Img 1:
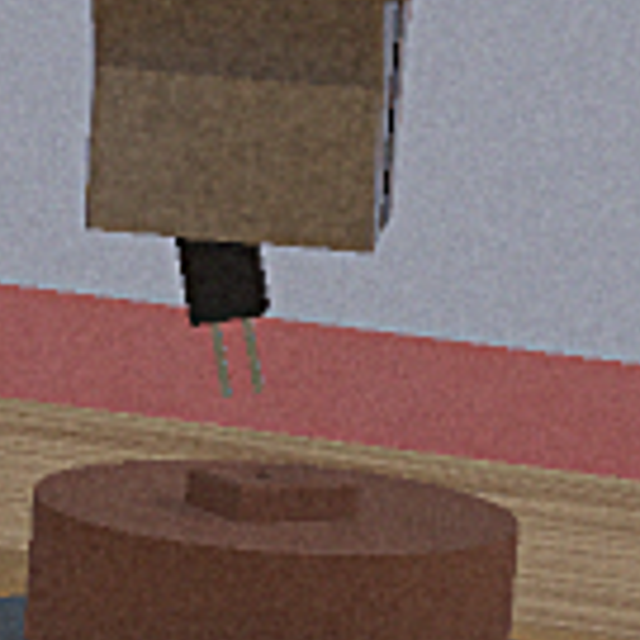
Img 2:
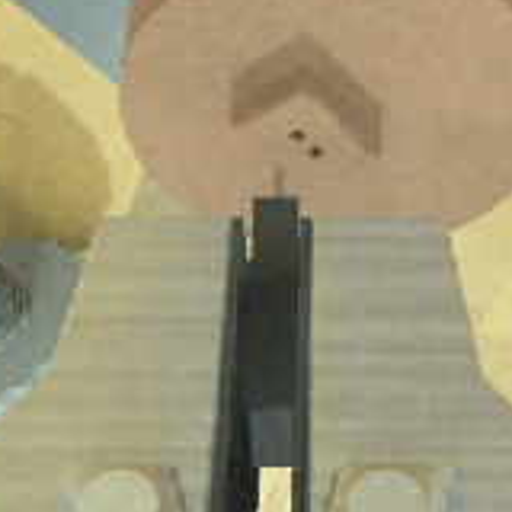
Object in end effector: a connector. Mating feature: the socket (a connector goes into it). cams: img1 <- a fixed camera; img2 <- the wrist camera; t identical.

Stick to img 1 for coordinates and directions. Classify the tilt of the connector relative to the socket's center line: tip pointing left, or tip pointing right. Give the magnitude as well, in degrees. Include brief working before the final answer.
Tip at (243, 394)
10 mm back along its center line: (222, 268)
If it were straight, that would be at (252, 267)
The difference has a component of 29.9 px left
At about 12.85 px/mm, that's 29.9 / 12.85 = 2.3 mm
Its back end leans asin(2.3 / 10) = 13° that way, so its tip points right
Final answer: right, 13°

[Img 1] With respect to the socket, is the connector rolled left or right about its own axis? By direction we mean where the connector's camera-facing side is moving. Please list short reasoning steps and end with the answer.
Across its tip, its midline runs from (222, 397) to (263, 391)
Matched to the socket, that would run from (225, 398) to (260, 390)
So it's rolled about 36° left
Final answer: left

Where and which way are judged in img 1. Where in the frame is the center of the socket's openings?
(273, 473)

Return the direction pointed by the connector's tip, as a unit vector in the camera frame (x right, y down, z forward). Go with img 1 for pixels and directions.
[0.16, 0.98, 0.15]

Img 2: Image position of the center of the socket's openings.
(306, 144)

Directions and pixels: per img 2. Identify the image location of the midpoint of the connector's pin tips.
(279, 180)

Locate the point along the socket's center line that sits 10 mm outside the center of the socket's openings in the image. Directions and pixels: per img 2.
(303, 235)

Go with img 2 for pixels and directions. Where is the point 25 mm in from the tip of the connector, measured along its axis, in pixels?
(273, 396)

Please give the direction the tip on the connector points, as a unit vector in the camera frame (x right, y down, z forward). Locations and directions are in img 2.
[-0.03, -0.70, 0.72]

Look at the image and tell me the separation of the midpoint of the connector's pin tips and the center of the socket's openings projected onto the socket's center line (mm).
6.4 mm

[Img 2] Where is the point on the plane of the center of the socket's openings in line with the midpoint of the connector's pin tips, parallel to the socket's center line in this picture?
(282, 123)

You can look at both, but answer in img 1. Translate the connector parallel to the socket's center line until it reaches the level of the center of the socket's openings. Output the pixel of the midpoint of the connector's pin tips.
(237, 474)

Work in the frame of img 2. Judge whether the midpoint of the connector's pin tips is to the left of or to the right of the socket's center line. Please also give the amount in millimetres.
left, 2.2 mm

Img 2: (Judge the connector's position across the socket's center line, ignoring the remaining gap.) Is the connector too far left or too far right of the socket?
left
